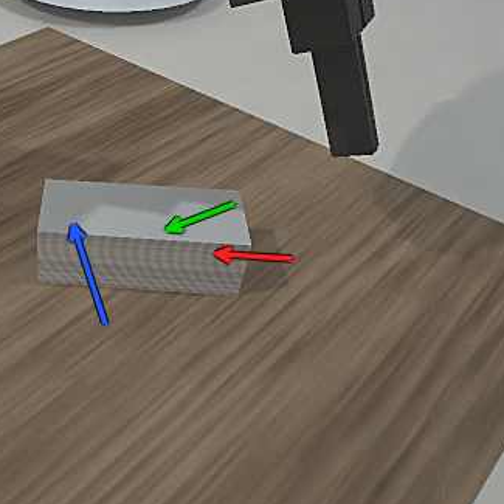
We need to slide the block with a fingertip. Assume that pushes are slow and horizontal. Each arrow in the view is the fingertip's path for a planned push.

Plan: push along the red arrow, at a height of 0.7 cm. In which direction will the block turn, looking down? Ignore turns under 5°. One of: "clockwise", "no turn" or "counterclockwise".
no turn
